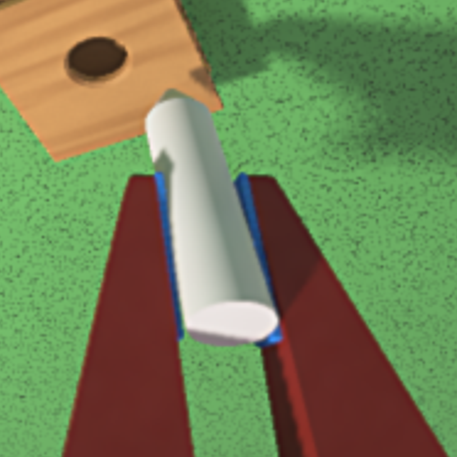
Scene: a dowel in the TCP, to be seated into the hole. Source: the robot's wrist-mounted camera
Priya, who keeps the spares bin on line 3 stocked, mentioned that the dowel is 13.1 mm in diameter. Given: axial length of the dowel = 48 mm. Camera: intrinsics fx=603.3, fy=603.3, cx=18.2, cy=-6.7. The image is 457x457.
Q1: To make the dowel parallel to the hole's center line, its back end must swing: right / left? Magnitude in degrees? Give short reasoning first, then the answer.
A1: Tip at (171, 93)
30 mm back along its center line: (203, 218)
If it were straight, that would be at (203, 218)
The difference has a component of 0.0 px right
At about 5.99 px/mm, that's 0.0 / 5.99 = 0.0 mm
Its back end leans asin(0.0 / 30) = 0° that way
So: 0°
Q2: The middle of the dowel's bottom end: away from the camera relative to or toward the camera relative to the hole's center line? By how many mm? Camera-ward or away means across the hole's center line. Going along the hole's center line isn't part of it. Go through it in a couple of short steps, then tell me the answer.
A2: Tip at (171, 93), hole at (98, 63)
Gap along the axis ≈ 6.9 mm
Pushed straight in, it lands at (165, 71)
Its miss has a component of 19.3 px away from the camera
Scale that way ≈ 3.37 px/mm
Offset = 19.3 / 3.37 = 5.7 mm
So: Away, 5.7 mm
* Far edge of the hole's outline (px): (103, 84)
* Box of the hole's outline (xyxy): [67, 39, 129, 85]
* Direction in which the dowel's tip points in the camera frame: [0.02, -0.57, 0.82]
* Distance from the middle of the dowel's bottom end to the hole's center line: 15.1 mm
